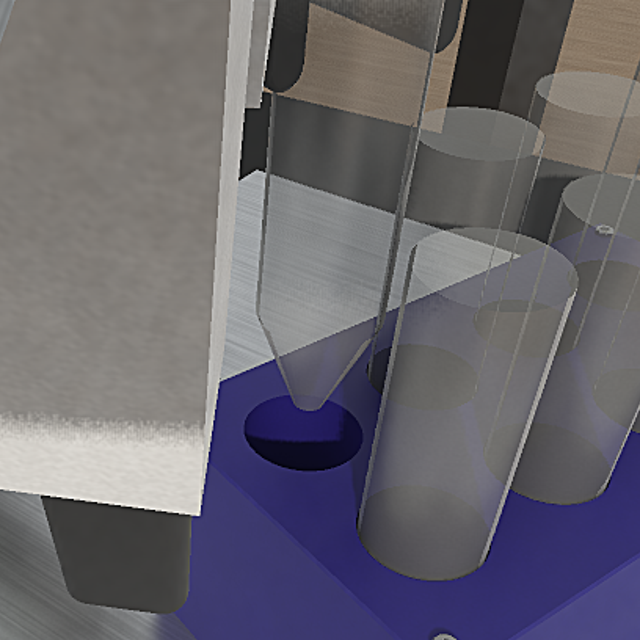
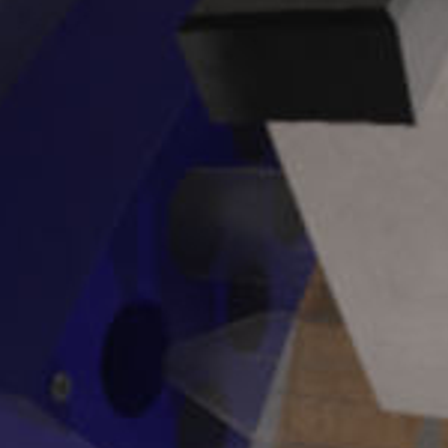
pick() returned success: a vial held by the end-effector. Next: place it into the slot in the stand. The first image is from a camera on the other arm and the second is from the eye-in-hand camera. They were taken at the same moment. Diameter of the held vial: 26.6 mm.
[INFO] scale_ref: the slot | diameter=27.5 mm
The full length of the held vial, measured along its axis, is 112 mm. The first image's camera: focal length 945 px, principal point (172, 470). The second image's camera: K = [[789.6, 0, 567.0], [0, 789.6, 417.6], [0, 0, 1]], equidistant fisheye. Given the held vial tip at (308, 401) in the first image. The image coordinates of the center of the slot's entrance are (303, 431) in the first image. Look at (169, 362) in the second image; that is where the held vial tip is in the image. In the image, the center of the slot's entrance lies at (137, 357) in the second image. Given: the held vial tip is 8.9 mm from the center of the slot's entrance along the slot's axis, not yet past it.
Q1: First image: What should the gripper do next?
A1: It's lined up and straight, so guide it straight in.
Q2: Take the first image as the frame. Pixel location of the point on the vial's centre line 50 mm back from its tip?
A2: (335, 193)
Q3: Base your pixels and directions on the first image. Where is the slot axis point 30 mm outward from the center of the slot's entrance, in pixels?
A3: (317, 321)
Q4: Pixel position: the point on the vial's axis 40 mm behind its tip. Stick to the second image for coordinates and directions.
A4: (335, 385)
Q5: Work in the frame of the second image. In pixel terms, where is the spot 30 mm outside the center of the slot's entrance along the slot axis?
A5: (251, 372)
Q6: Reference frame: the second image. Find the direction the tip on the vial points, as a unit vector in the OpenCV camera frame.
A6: [-0.99, -0.13, 0.06]
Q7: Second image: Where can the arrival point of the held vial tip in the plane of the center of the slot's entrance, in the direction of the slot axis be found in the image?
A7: (137, 358)
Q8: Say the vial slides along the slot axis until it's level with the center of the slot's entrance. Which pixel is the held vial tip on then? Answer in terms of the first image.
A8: (304, 432)
